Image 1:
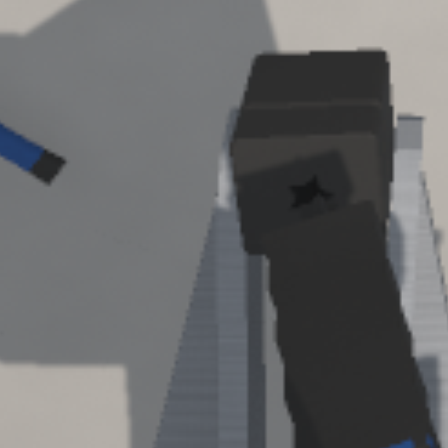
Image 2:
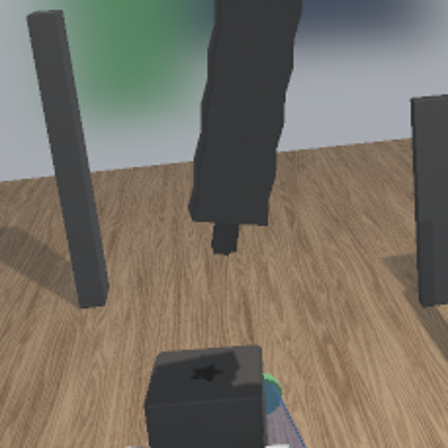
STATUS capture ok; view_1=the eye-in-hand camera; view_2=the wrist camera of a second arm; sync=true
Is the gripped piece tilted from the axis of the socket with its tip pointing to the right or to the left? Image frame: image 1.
left
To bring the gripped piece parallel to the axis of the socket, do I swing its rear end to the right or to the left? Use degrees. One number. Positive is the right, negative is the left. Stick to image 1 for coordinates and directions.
-11.7
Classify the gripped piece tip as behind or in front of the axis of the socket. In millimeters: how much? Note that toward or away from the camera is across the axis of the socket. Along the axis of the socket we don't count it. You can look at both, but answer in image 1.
in front, 10.2 mm
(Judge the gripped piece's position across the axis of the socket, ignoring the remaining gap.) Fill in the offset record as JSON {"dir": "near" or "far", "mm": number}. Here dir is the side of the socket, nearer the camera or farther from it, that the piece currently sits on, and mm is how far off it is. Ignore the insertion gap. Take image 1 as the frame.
{"dir": "near", "mm": 10.2}
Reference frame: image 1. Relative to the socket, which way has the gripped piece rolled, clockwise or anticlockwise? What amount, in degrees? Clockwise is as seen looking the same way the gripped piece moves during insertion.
Hard to tell from this view: somewhere between 1.0 degrees anticlockwise and 31.0 degrees anticlockwise. I'd look again from closer, or from another side.
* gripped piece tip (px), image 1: (318, 208)
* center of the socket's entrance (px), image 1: (309, 196)
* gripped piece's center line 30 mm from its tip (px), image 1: (353, 377)
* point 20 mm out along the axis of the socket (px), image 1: (292, 292)
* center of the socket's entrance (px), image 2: (206, 372)
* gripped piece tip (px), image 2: (222, 251)
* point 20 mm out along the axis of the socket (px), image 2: (195, 259)
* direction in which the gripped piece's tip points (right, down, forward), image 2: [-0.19, 0.93, 0.30]
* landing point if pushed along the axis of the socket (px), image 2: (230, 343)
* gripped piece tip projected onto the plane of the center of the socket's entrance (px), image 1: (331, 130)
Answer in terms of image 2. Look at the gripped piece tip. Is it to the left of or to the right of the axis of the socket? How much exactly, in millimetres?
right, 4.4 mm
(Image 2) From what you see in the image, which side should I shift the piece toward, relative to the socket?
The left
